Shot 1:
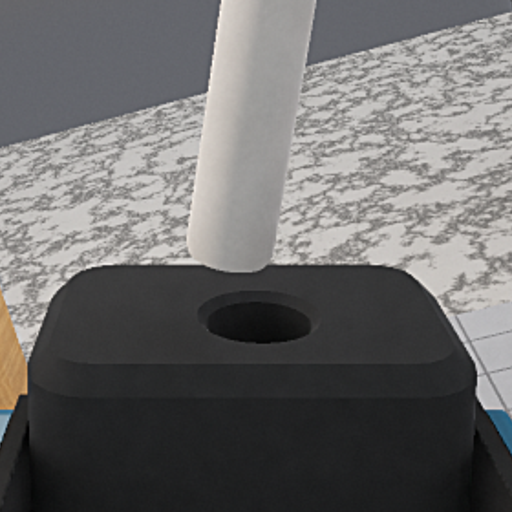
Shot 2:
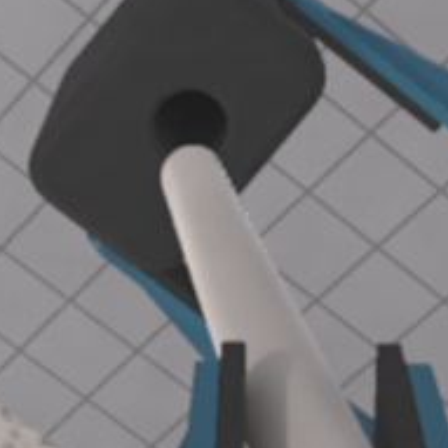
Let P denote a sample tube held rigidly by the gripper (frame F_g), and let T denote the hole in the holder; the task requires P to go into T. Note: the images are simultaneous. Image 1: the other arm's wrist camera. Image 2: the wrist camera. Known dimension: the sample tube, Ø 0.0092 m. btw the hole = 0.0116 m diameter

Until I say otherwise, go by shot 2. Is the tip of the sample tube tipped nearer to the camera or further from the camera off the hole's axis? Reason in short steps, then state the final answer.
If it were straight, the sample tube would be seen about 20° from end-on
It's seen about 16° from end-on
Its tail end leans 20 - 16 = 4° nearer to the camera, so its tip points further from the camera
So: Further
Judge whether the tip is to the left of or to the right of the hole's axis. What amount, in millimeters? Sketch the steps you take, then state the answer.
Tip at (191, 174), hole at (190, 127)
Gap along the axis ≈ 8.1 mm
Pushed straight in, it lands at (192, 156)
Its miss has a component of 2.0 px to the right
Scale that way ≈ 6.4 px/mm
Offset = 2.0 / 6.4 = 0.3 mm
So: 0.3 mm right
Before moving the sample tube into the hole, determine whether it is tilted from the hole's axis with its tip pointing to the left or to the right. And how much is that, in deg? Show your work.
Tip at (191, 174)
50 mm back along its center line: (243, 296)
If it were straight, that would be at (187, 334)
The difference has a component of 54.3 px to the right
At about 9.16 px/mm, that's 54.3 / 9.16 = 5.9 mm
Its tail end leans asin(5.9 / 50) = 7° that way, so its tip points to the left
So: 7° left
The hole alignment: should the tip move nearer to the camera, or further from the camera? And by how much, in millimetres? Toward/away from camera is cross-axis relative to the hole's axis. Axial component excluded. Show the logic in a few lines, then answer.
Shot 2: tip at (191, 174), hole at (190, 127)
Shot 1: tip at (228, 255), hole at (258, 315)
Let g be the gap along the axis, d the offset away from shot 2's camera, and s the offset to the right in shot 2
s ≈ 0.3 mm
In shot 2 it looks 6.9 mm out along the axis: 0.3 g + 0.95 d = 6.9
In shot 1 it looks 6.0 mm out along the axis: 0.91 g - 0.27 d - 0.31 s = 6.0
Solving: g = 8.1 mm, d = 4.7 mm
So: 4.7 mm nearer
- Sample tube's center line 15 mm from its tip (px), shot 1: (249, 118)
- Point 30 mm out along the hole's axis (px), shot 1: (262, 44)
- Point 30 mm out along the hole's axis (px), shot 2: (188, 198)
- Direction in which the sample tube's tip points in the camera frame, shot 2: [-0.16, -0.06, 0.99]
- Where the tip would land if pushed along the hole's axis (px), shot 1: (227, 327)
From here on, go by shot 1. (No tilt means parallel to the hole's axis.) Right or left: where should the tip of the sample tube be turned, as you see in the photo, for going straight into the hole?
right
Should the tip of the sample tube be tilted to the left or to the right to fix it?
The tip should be tilted to the right.
